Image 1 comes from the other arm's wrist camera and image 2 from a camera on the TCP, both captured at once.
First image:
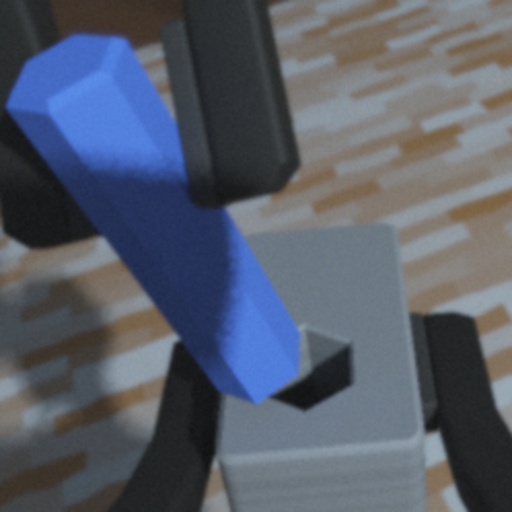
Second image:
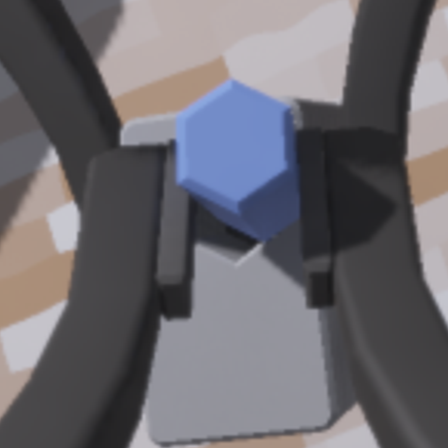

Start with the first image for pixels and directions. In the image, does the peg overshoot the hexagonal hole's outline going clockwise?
Yes.
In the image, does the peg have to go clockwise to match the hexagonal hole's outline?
No.
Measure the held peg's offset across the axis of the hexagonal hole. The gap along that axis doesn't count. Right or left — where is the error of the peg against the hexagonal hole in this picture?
Left
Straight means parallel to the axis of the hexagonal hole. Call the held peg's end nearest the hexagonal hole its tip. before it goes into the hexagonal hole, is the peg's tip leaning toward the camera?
no
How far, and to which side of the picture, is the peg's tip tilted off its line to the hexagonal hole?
15° to the right
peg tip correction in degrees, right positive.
-15
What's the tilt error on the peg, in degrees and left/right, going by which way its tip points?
15° right
